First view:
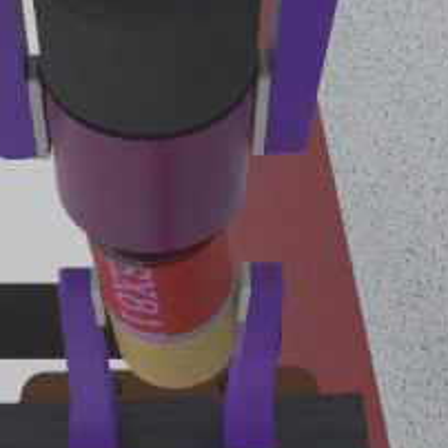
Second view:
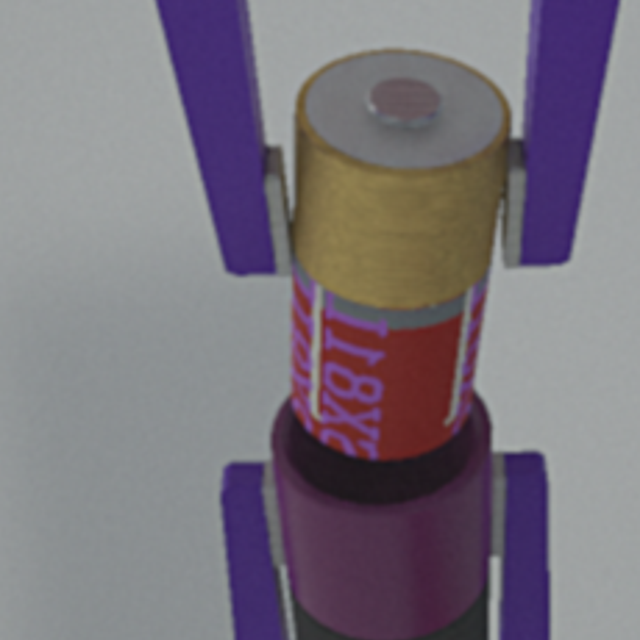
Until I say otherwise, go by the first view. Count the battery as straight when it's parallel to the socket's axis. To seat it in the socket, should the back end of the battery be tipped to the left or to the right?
left
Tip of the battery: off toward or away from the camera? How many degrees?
Toward, 4°
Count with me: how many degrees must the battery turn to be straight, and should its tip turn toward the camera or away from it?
4 degrees, away from the camera.
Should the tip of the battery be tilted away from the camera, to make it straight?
Yes
